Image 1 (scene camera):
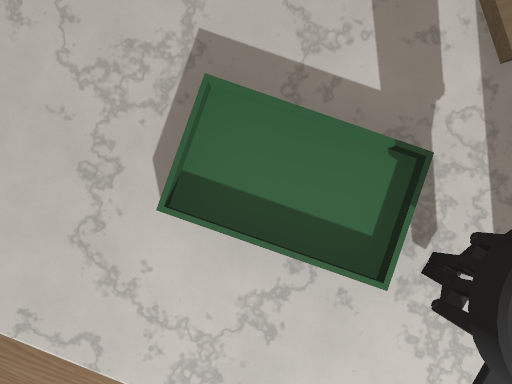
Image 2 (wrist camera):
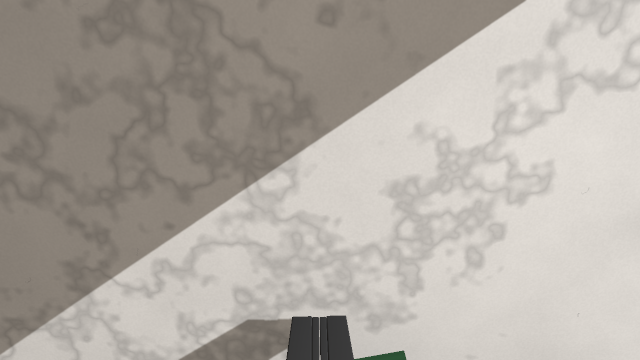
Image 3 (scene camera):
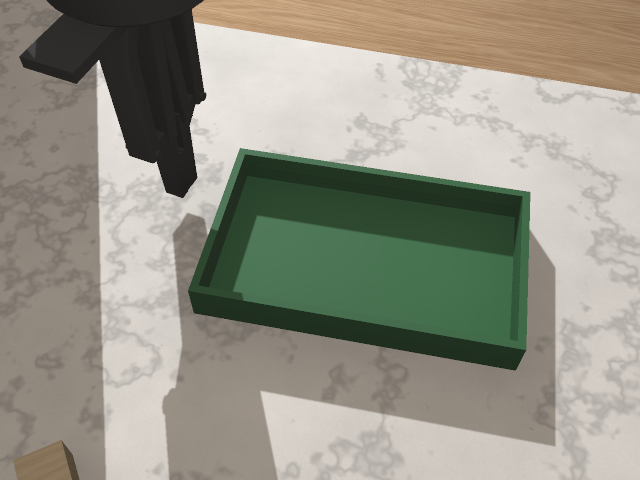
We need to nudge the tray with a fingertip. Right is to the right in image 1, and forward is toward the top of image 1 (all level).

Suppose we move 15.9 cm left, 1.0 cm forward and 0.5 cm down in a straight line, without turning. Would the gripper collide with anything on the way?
Yes
